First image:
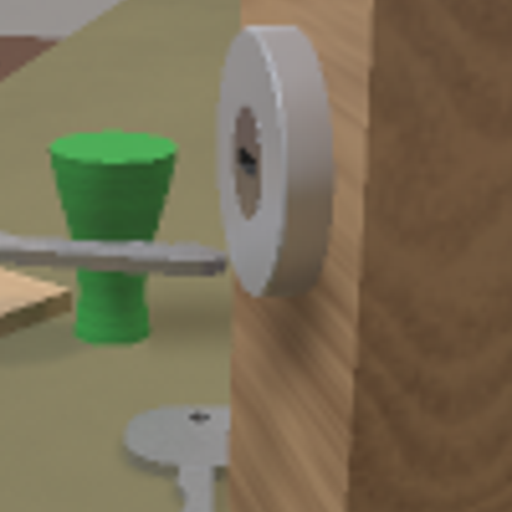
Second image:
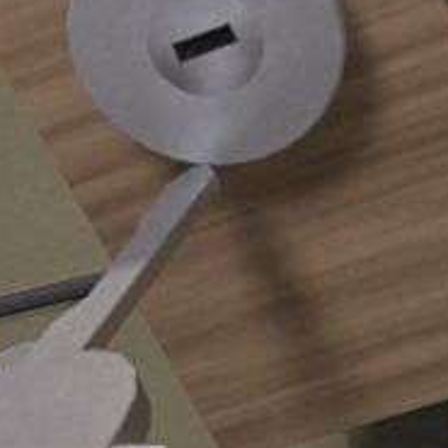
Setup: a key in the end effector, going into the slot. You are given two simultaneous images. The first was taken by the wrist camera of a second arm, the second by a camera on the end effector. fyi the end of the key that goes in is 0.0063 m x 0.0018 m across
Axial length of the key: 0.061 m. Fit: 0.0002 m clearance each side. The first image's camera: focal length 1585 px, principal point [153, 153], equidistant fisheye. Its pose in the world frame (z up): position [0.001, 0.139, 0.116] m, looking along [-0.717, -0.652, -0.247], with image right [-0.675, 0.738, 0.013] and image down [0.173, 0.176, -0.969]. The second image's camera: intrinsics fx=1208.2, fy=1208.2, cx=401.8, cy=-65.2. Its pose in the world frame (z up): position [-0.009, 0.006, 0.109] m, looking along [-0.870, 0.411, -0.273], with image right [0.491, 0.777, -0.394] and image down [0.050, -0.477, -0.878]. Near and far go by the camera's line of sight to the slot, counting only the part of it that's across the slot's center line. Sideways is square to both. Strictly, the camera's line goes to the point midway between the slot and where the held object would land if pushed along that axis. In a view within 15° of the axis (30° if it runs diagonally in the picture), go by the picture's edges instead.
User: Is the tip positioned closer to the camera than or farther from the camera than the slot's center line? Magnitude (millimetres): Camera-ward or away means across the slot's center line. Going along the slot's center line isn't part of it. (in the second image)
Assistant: farther, 14.0 mm
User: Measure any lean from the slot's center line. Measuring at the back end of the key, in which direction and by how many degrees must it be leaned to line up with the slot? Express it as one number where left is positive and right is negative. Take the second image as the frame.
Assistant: -8°
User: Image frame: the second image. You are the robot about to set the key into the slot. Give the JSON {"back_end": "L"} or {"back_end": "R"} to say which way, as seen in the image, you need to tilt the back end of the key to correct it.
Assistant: {"back_end": "R"}
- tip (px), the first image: [225, 262]
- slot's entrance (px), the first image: [247, 162]
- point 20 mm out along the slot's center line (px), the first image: [62, 169]
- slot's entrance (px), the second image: [205, 42]
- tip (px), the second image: [202, 173]
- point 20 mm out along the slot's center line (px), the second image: [154, 136]
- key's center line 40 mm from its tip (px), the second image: [8, 426]
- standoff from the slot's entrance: 0.3 mm
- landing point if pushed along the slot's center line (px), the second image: [203, 171]
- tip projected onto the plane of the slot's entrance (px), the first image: [228, 262]
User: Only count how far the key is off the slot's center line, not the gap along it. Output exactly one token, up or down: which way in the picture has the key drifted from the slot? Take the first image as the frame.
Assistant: down
